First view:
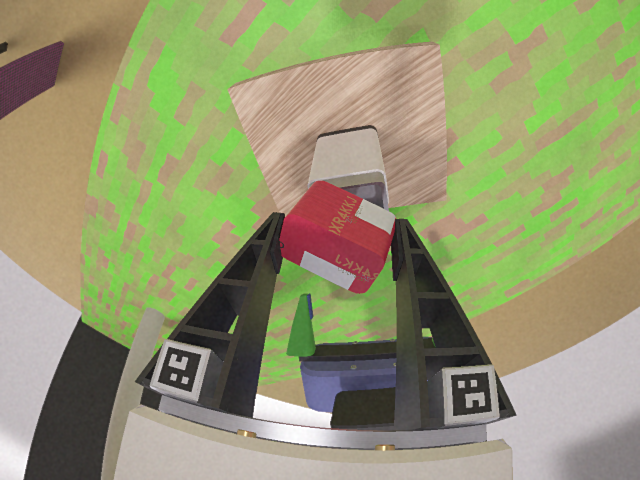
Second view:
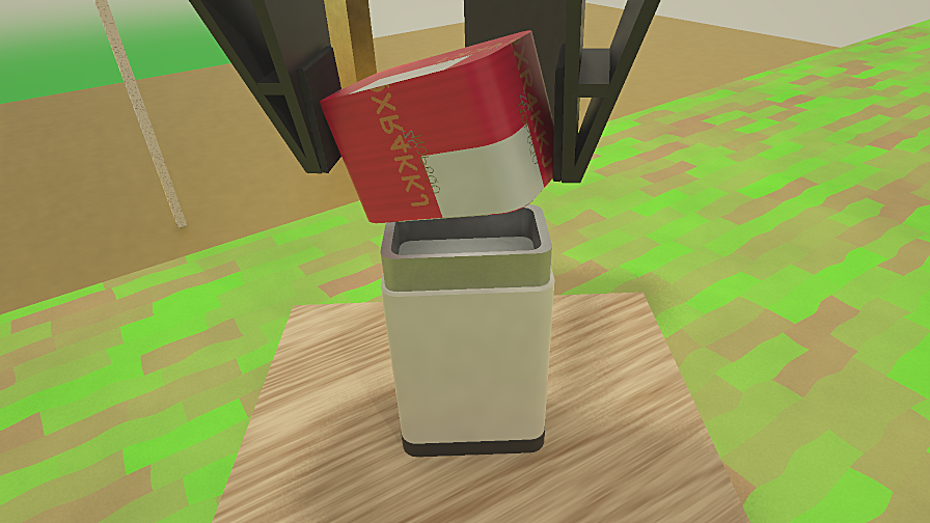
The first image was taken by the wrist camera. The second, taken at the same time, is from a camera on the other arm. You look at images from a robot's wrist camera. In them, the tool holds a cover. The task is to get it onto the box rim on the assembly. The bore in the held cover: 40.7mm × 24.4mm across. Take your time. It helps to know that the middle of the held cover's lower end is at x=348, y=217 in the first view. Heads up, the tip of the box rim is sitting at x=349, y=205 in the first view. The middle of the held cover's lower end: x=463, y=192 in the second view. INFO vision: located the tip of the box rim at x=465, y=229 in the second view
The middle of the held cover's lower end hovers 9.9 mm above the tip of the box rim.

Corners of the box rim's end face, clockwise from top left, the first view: x=305, y=193, x=384, y=180, x=389, y=216, x=317, y=226
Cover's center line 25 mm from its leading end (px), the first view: x=331, y=250
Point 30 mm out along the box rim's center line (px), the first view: x=348, y=247
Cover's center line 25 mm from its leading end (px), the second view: x=428, y=86
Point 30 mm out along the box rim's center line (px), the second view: x=460, y=107
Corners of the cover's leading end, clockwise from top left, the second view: x=359, y=225, x=420, y=178, x=571, y=159, x=523, y=213
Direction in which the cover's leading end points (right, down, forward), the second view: [0.30, 0.86, 0.42]
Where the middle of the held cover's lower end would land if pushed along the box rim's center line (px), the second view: x=464, y=229
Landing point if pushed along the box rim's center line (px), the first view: x=348, y=204

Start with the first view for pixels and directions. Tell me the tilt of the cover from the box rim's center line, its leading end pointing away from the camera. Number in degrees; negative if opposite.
5

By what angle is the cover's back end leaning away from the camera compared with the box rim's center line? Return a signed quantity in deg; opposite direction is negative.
-5

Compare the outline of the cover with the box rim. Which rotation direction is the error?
Clockwise

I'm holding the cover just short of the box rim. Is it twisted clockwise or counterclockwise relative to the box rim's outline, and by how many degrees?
Clockwise, 29 degrees.

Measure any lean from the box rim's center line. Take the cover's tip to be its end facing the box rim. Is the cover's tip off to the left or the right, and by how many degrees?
The right, 17°

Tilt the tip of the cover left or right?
Left

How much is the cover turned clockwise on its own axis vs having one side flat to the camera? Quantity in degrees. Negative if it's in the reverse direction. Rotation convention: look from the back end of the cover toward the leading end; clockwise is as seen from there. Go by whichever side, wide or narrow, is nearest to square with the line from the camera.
-3

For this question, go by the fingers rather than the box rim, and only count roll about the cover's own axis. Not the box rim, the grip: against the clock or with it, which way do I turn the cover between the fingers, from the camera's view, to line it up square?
against
